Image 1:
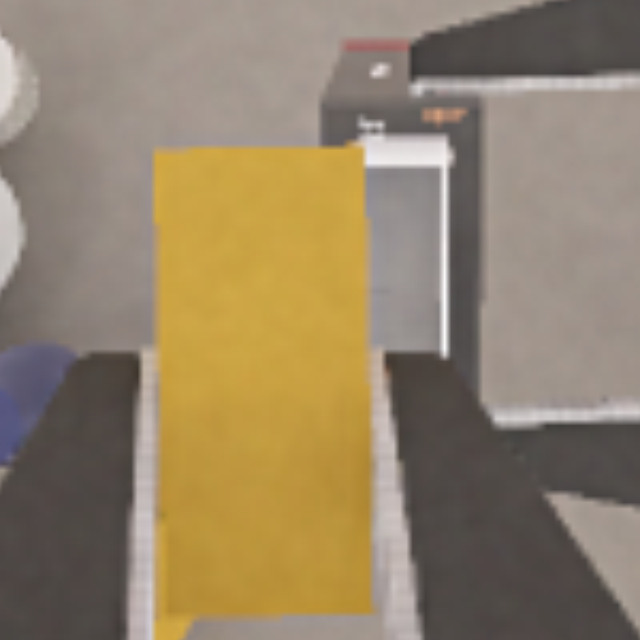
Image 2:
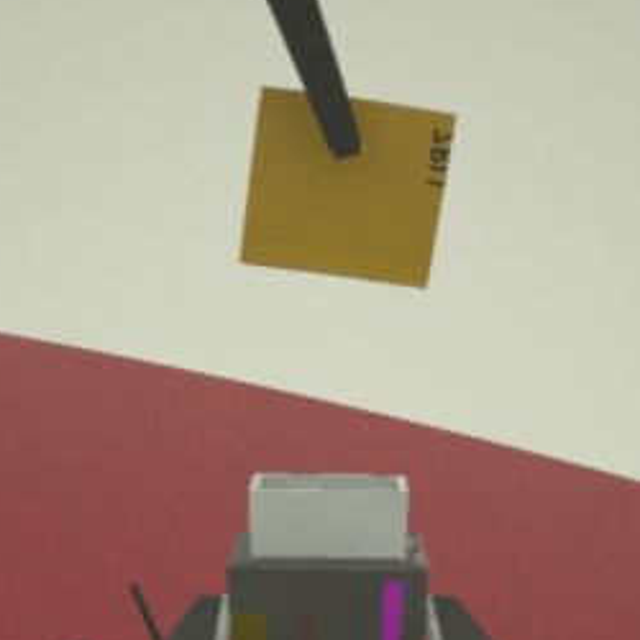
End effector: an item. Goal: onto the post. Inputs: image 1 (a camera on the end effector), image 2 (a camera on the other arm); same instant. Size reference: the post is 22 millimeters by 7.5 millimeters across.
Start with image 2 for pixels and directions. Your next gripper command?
Tilt the item's rear end 8° to the left and 5° away from the viewer, pivoting on its leading end. Shift the item 9.8 mm toward the viewer. Then push it straight on.

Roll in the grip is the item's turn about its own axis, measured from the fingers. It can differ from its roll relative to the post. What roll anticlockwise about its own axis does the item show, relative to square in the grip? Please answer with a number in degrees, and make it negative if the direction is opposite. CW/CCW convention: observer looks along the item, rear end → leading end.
1
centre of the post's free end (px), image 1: (401, 287)
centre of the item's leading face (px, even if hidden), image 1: (255, 356)
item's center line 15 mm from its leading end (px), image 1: (260, 371)
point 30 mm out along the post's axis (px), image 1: (401, 361)
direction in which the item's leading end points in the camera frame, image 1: [0.01, -0.02, 1.00]
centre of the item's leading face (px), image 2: (332, 269)
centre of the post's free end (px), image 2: (329, 482)
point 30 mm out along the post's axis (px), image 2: (331, 270)
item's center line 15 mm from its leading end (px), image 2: (347, 168)
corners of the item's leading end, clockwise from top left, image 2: (246, 252), (418, 276), (426, 290), (238, 263)
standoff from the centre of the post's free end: 29.4 mm
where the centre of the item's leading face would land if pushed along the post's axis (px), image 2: (330, 463)
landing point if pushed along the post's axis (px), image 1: (279, 285)

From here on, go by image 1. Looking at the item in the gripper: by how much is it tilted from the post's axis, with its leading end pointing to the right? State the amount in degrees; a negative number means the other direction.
-5

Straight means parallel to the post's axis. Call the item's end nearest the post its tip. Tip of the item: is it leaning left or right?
Left.
